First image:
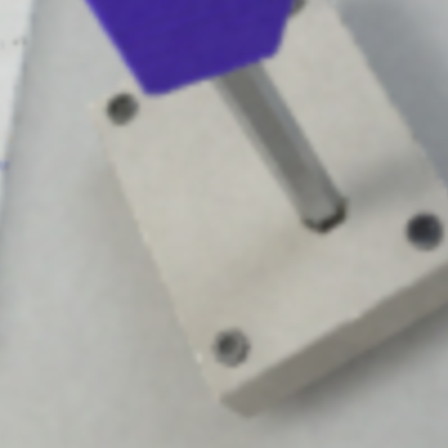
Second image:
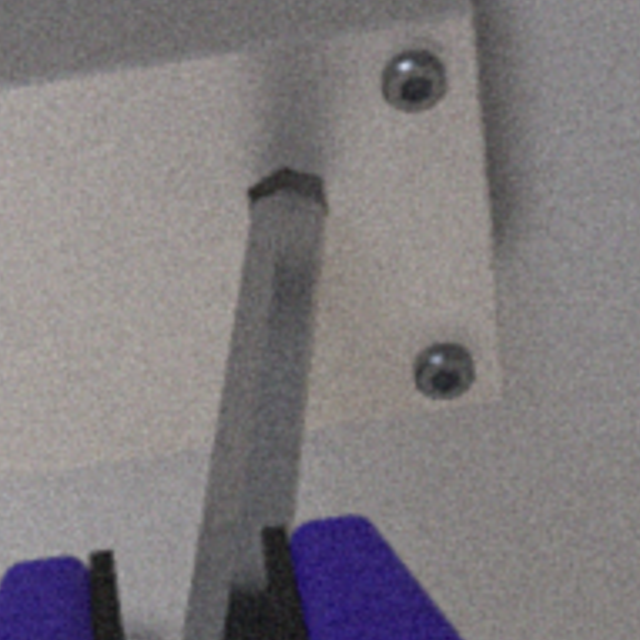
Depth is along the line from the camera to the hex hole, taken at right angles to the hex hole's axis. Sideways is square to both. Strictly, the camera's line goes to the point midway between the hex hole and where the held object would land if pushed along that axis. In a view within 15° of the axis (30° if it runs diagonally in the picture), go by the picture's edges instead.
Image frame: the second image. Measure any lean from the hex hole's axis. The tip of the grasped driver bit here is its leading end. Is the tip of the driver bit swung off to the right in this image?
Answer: Yes.
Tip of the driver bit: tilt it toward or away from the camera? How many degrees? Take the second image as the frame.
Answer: Toward, 4.8°
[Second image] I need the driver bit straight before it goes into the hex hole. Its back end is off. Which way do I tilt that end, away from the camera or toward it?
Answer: Away from the camera.
